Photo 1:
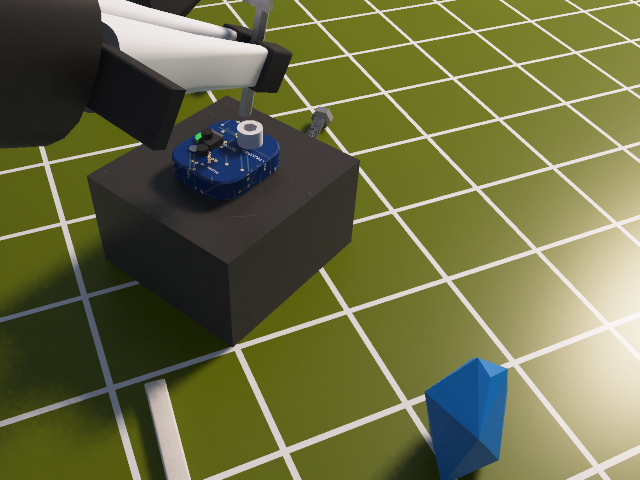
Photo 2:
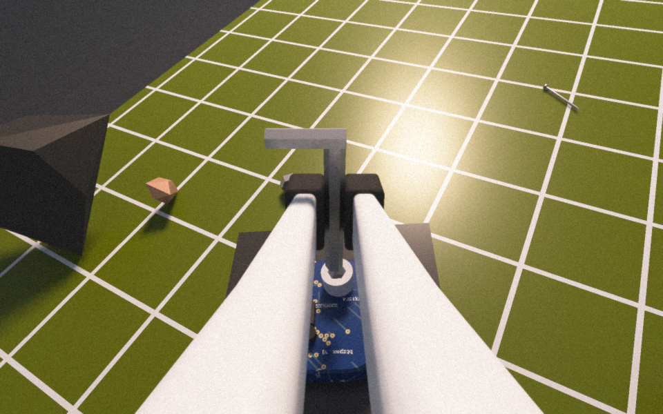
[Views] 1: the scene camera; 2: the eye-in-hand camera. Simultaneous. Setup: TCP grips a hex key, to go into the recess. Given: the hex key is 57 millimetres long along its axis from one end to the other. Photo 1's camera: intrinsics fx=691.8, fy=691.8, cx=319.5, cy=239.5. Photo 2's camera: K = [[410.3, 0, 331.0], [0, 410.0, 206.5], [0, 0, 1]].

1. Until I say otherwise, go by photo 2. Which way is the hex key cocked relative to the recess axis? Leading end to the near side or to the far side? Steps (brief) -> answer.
If it were straight, the hex key would be seen about 33° from end-on
It's seen about 40° from end-on
Its upper end leans 40 - 33 = 7° to the far side, so its leading end points to the near side
Answer: Near side
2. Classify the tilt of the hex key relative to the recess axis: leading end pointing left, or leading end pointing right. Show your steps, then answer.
Leading end at x=334, y=266
50 mm back along its center line: x=334, y=150
If it were straight, that would be at x=314, y=167
The difference has a component of 23.7 px right
At about 3.62 px/mm, that's 23.7 / 3.62 = 6.5 mm
Its upper end leans asin(6.5 / 50) = 7° that way, so its leading end points left
Answer: Left
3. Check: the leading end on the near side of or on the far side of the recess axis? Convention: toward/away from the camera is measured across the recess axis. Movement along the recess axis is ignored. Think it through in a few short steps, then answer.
Photo 2: leading end at x=334, y=266, recess at x=336, y=271
Photo 1: leading end at x=244, y=114, recess at x=249, y=127
Let g be the gap along the axis, d the offset away from photo 2's camera, and s the offset to the right in photo 2
s ≈ -0.6 mm
In photo 2 it looks 2.0 mm out along the axis: 0.53 g + 0.85 d = 2.0
In photo 1 it looks 6.1 mm out along the axis: 0.83 g + 0.47 d - 0.3 s = 6.1
Solving: g = 9.0 mm, d = -3.2 mm
Answer: Near side
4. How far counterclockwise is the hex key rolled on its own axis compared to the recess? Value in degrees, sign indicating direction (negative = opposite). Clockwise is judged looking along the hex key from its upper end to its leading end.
2
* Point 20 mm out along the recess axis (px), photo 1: x=249, y=91
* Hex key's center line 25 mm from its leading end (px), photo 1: x=252, y=66
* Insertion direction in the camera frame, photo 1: [-0.05, 0.73, 0.68]
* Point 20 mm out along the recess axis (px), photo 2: x=330, y=241
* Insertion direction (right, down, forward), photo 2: [0.11, 0.65, 0.75]
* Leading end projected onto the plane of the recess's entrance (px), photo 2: x=336, y=279
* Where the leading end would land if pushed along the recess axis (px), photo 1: x=245, y=130
